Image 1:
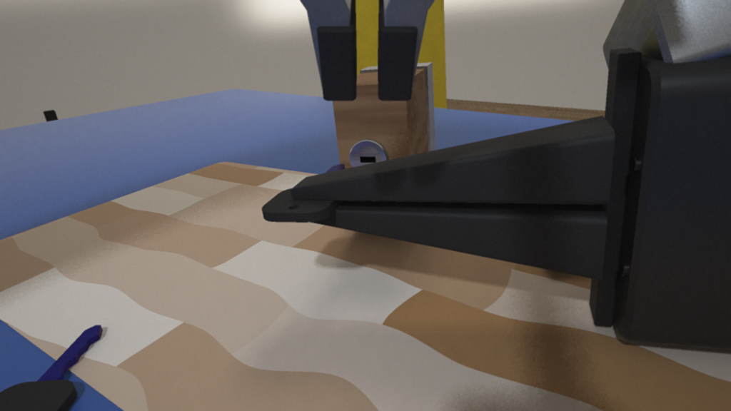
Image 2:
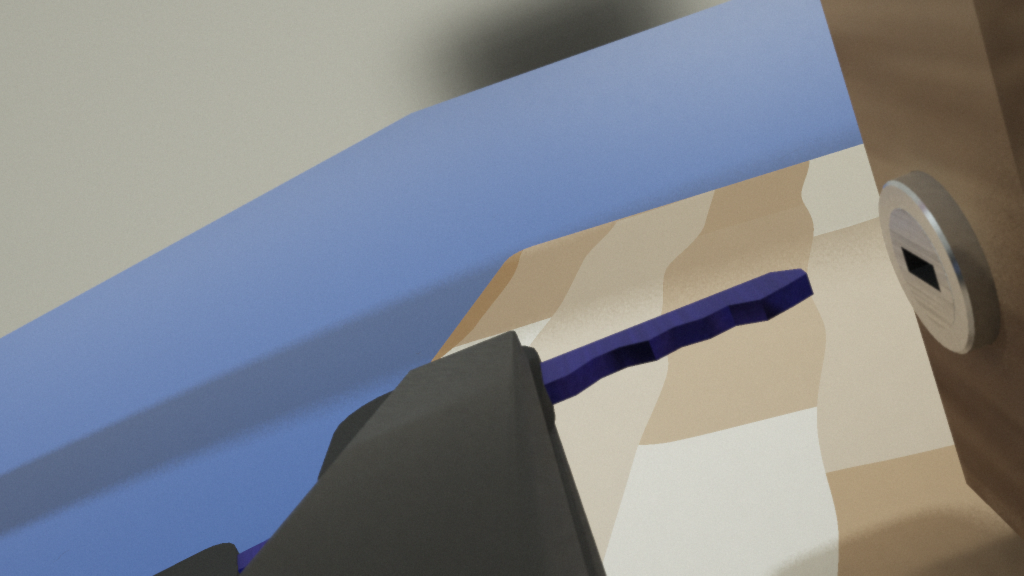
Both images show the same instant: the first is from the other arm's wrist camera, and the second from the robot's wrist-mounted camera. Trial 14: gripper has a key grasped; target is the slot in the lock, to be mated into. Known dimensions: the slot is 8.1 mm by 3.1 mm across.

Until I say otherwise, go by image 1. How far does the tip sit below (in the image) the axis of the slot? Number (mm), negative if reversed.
1.7

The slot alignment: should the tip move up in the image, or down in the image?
Up
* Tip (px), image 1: (342, 166)
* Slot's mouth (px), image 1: (367, 159)
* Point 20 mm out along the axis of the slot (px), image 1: (355, 172)
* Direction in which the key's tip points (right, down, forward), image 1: [0.28, -0.39, 0.88]
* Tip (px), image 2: (807, 281)
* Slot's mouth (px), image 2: (920, 268)
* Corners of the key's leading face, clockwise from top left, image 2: (800, 268), (806, 273), (814, 294), (807, 288)
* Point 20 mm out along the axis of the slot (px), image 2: (741, 337)
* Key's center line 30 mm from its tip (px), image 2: (566, 375)
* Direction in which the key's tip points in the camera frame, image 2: [0.93, -0.37, -0.07]
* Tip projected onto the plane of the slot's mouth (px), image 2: (884, 251)
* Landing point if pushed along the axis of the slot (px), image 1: (348, 161)
